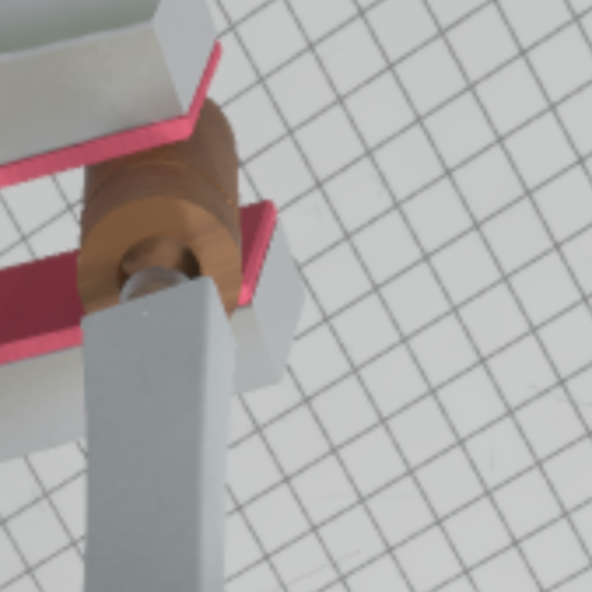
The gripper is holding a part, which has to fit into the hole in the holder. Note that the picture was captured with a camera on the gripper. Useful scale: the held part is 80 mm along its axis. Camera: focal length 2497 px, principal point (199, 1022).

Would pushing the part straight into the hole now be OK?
Yes. It's lined up and straight, so guide it straight in.
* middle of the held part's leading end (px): (159, 302)
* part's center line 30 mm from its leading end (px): (155, 504)
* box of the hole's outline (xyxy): [116, 236, 202, 317]
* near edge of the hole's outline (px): (160, 236)
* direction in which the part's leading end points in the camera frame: [-0.01, -0.65, 0.76]
